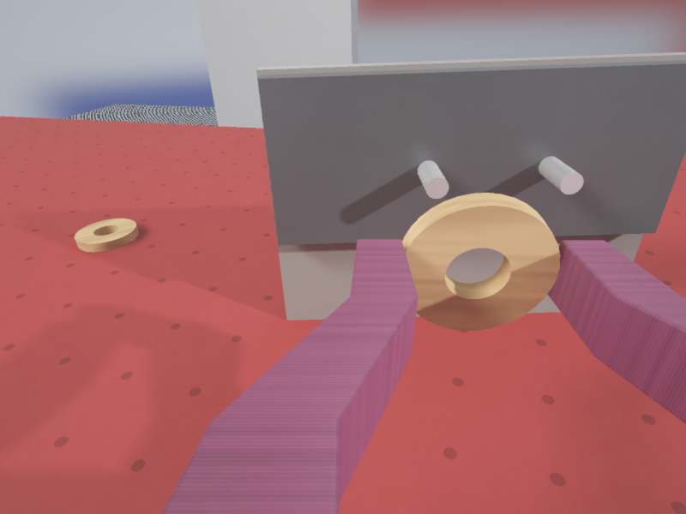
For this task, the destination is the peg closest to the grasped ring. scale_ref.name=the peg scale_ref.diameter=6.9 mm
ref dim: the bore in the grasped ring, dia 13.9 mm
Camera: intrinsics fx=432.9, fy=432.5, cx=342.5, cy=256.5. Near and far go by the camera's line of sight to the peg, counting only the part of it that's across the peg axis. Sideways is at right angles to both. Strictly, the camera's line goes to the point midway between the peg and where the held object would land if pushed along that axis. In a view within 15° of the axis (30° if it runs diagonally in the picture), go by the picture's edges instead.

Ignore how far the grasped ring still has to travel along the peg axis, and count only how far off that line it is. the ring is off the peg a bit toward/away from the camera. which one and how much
away, 1.2 mm
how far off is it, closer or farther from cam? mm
farther, 1.2 mm
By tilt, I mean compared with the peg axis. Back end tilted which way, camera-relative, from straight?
Away from the camera.
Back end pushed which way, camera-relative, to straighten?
Toward the camera.
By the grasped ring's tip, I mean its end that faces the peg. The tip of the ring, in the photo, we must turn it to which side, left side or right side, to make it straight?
left
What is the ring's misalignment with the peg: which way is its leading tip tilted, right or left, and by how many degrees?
Right, 5.4 degrees
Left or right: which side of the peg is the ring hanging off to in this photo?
left
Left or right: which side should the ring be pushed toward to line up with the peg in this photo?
right
